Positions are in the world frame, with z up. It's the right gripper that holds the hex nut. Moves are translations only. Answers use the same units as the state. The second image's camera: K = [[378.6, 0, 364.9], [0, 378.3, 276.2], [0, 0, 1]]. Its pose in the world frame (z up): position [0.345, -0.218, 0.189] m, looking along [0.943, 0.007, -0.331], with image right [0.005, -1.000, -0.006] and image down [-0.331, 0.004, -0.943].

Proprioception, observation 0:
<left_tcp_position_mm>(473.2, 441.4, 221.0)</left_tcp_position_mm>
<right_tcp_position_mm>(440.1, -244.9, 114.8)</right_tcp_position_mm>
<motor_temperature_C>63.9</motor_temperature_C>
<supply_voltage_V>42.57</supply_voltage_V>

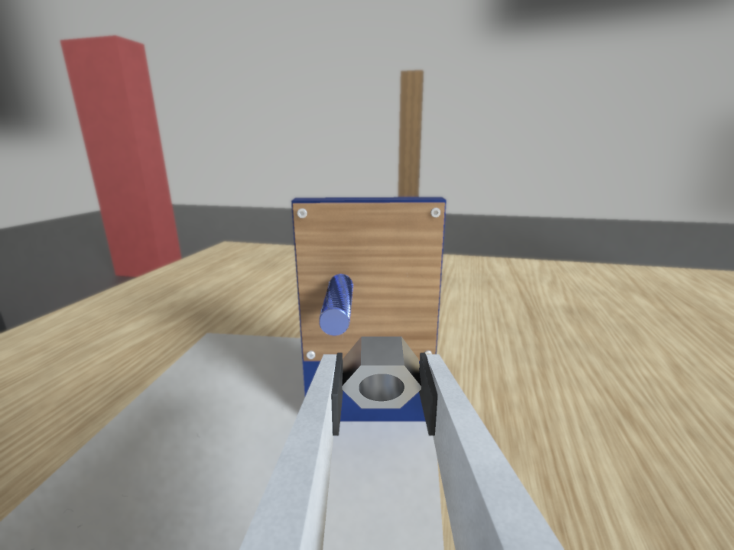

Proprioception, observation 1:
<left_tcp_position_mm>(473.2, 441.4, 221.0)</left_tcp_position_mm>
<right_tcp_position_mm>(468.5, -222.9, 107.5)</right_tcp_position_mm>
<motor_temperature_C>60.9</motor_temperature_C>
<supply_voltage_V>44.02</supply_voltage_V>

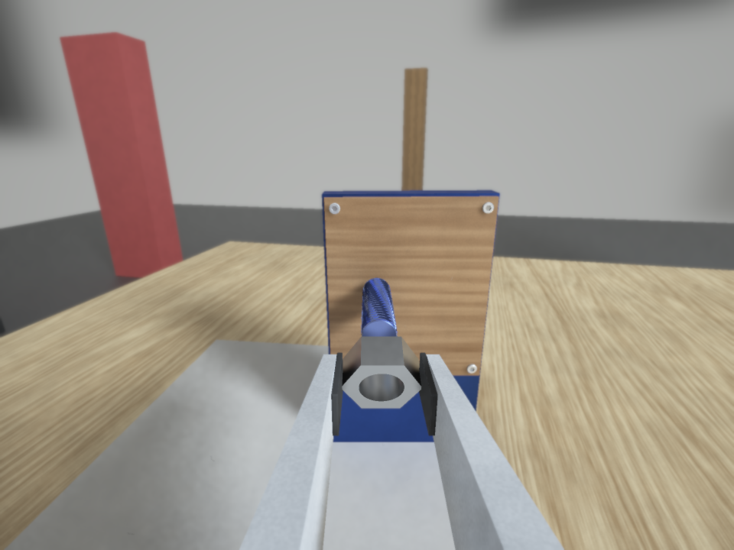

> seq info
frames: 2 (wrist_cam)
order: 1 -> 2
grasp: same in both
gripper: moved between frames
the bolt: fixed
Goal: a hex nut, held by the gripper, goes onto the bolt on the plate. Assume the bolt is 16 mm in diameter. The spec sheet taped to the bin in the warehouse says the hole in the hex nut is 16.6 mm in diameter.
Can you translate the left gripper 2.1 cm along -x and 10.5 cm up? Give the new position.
(452.2, 441.4, 326.0)
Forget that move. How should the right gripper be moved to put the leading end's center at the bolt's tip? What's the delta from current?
(15.7, 0.0, 1.1)
